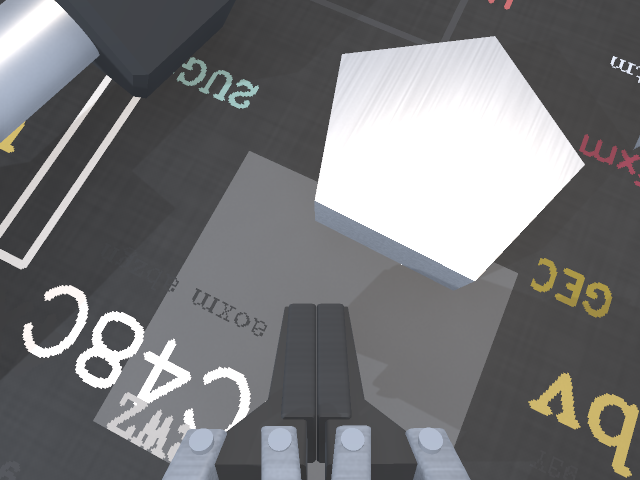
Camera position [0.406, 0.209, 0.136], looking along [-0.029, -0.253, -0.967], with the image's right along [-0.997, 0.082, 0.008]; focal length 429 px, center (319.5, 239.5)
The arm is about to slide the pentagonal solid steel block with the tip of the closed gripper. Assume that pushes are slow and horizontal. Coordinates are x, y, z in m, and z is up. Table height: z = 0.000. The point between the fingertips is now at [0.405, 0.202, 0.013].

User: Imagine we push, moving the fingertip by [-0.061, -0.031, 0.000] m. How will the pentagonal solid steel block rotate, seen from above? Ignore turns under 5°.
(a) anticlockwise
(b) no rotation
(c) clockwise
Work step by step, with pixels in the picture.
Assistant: The push goes from [316, 328] to [509, 206].
In the picture, it goes mostly right.
The center of mass is at [433, 156]. Projected to the push's height, it's at [436, 150].
The push's line passes below the center of mass.
Pushing right, below the center of mass, turns it counterclockwise.
Answer: a

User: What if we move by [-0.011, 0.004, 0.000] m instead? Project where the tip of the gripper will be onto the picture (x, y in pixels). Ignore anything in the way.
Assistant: [358, 341]

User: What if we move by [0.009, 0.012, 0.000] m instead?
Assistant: [288, 375]

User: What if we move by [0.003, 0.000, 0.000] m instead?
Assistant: [304, 329]
